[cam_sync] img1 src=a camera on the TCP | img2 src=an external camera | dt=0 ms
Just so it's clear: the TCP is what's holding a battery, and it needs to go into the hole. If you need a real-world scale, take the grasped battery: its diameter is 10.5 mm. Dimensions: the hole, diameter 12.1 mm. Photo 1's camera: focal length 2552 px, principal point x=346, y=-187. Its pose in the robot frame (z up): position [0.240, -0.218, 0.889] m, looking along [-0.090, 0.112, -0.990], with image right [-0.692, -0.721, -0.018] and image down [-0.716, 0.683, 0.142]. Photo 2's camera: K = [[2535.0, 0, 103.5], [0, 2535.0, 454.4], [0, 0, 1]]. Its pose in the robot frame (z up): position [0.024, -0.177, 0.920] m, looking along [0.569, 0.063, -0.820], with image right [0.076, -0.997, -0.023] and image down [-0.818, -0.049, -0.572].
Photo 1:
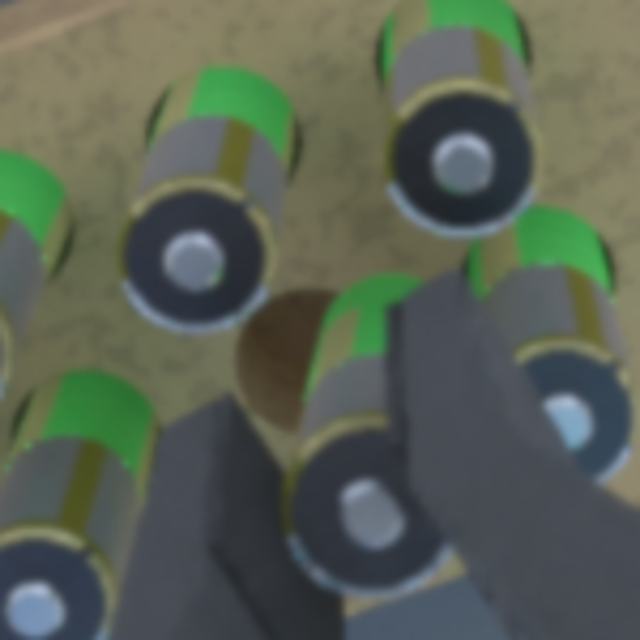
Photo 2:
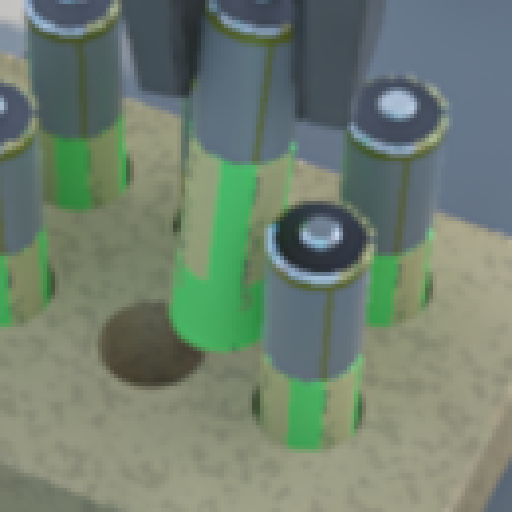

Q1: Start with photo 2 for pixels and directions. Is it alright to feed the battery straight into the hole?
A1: No. Tilt the battery's back end 4° left and 6° towards the camera, pivoting on its tip. Move the battery 7 mm left and 2 mm away from the camera. Then push it straight in.
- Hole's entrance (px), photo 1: x=311, y=362
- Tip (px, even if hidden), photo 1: x=391, y=341
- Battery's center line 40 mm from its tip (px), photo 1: x=373, y=490
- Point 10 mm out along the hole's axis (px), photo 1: x=306, y=410
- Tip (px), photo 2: x=219, y=318
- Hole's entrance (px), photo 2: x=152, y=344
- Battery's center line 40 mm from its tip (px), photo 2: x=257, y=27
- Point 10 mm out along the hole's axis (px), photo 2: x=151, y=287
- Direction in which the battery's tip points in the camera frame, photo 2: [-0.06, 0.65, 0.75]
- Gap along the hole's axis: 7 mm
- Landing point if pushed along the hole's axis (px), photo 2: x=219, y=357
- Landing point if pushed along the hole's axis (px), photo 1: x=391, y=311

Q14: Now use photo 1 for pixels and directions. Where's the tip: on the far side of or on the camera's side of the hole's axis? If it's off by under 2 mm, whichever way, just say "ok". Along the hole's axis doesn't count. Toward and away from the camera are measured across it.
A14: Camera's side

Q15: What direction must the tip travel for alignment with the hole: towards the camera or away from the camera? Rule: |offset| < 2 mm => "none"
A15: Away
